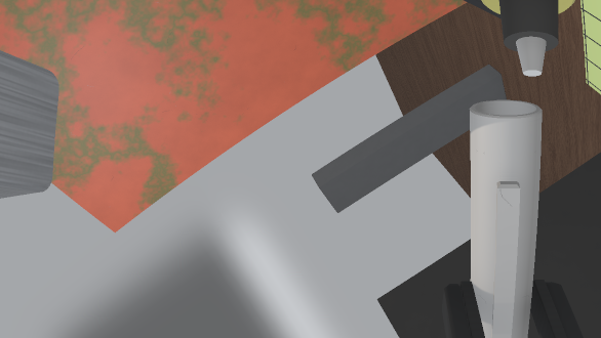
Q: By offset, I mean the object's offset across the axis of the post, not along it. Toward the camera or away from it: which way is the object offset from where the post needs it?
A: Away

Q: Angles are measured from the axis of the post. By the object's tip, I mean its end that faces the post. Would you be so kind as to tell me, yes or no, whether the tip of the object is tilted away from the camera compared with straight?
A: No

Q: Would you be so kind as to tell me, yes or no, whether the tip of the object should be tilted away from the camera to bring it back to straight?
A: Yes

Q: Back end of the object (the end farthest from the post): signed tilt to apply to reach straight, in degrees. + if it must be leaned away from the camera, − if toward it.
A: -30°

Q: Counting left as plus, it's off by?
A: 5 mm
